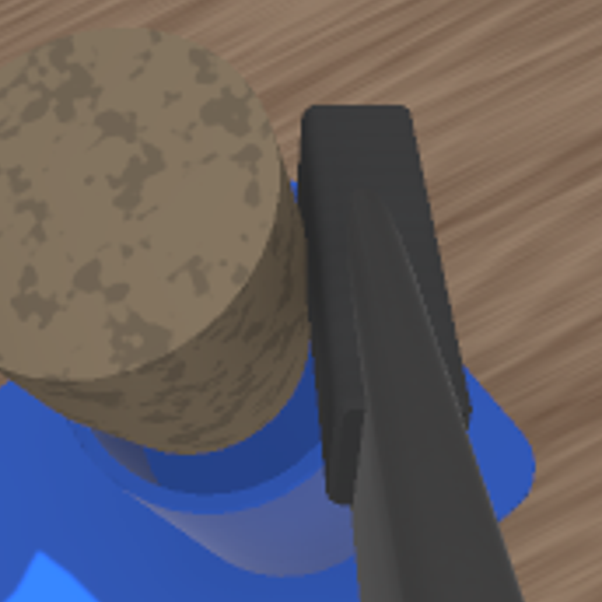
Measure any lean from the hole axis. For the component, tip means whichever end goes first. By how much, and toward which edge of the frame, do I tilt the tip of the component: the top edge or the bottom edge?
6° toward the top edge
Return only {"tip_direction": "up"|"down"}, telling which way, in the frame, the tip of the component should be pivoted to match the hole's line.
{"tip_direction": "up"}
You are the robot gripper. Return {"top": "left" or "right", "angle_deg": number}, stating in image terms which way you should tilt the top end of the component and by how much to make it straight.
{"top": "right", "angle_deg": 4}
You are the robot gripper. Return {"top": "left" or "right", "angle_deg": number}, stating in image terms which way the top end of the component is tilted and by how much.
{"top": "left", "angle_deg": 4}
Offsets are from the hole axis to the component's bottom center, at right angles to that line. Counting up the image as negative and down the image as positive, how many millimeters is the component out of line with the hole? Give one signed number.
+1.3 mm
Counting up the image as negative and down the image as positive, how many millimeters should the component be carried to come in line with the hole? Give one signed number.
-1.3 mm
